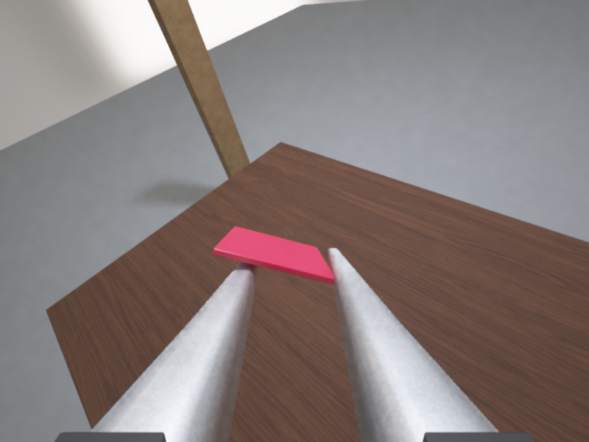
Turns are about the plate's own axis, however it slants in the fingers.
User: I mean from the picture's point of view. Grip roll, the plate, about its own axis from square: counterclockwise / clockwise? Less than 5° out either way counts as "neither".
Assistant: Clockwise
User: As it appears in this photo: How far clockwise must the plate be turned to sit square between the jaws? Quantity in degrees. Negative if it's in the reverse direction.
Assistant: -15
